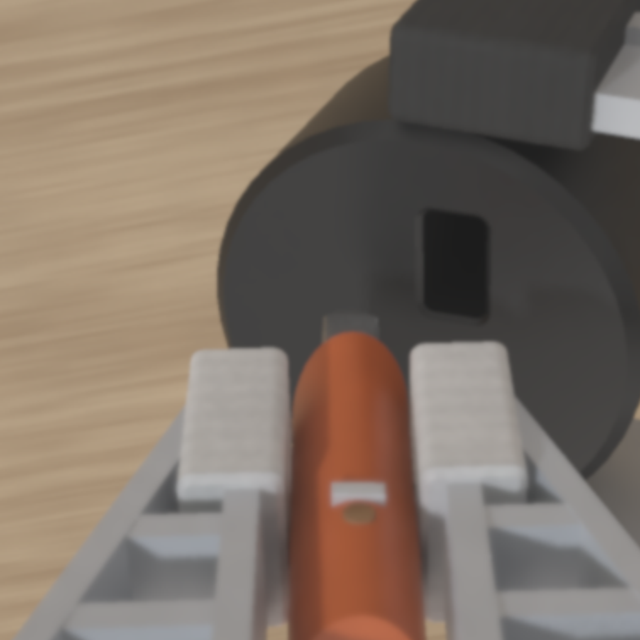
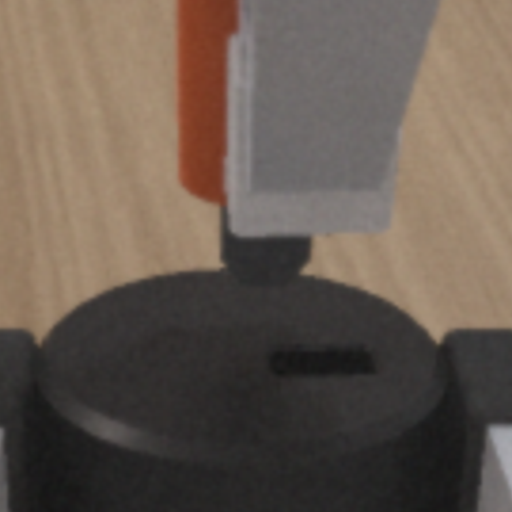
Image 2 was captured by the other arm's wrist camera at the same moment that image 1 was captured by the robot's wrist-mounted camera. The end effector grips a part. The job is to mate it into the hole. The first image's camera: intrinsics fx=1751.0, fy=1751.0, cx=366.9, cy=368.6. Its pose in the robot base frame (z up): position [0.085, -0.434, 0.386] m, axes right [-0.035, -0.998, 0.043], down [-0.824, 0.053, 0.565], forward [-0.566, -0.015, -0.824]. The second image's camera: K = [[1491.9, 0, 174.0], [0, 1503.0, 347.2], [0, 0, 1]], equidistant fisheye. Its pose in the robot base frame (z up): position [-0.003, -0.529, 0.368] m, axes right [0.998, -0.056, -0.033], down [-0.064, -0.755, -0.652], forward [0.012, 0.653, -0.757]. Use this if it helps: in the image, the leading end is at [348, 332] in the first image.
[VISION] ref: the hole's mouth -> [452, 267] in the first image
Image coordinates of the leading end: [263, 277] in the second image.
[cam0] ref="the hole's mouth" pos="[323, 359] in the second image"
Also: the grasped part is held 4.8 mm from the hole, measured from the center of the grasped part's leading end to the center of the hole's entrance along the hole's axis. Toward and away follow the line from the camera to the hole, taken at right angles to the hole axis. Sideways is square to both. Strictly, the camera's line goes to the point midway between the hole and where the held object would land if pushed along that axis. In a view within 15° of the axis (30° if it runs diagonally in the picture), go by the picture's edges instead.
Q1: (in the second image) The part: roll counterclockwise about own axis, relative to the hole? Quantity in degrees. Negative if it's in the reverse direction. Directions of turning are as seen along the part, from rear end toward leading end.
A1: -3
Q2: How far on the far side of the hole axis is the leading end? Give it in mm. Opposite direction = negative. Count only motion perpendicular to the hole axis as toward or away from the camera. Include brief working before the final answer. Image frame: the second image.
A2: The second image: leading end at [263, 277], hole at [323, 359]
The first image: leading end at [348, 332], hole at [452, 267]
Let g be the gap along the axis, d the offset away from the second image's camera, and s the offset to the right in the second image
s ≈ -5.7 mm
In the second image it looks 7.2 mm out along the axis: 0.89 g + 0.45 d + 0.01 s = 7.2
In the first image it looks -4.0 mm across the axis (right is positive): -0.93 d - 0.38 s = -4.0
Solving: g = 4.8 mm, d = 6.6 mm
=> 6.6
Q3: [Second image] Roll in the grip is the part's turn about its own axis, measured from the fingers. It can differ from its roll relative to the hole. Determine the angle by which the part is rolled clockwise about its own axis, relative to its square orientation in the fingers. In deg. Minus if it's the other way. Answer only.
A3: 3
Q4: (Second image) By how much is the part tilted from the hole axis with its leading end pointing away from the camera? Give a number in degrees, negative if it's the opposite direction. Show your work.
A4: If it were straight, the part would be seen about 66° from end-on
It's seen about 45° from end-on
Its rear end leans 66 - 45 = 21° toward the camera, so its leading end points away from the camera
=> 21
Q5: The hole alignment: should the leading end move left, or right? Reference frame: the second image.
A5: Right
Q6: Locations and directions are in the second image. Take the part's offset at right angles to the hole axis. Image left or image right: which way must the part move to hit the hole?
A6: Image right
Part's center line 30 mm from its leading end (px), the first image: [354, 569]
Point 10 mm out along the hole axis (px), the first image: [412, 327]
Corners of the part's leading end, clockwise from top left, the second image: [240, 269], [285, 269], [286, 286], [241, 286]
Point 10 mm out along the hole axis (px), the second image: [327, 255]
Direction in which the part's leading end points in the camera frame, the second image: [0.01, 0.67, 0.74]
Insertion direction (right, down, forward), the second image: [0.00, 0.90, 0.44]
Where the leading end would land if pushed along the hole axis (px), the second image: [262, 324]
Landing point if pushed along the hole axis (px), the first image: [368, 305]
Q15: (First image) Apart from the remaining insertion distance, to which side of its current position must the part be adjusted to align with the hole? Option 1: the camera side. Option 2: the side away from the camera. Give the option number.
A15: 1
